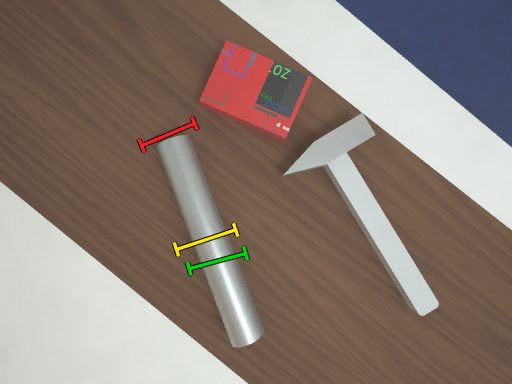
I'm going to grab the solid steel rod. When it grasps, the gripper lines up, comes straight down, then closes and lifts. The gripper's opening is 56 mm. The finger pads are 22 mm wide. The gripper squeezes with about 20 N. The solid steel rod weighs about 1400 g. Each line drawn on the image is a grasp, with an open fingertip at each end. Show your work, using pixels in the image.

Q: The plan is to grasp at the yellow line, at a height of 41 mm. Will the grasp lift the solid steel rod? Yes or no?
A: Open fingertips: (176, 249) and (235, 229)
Way in: clear.
Between the pads: nothing. They close 8 mm short of it.
Answer: No
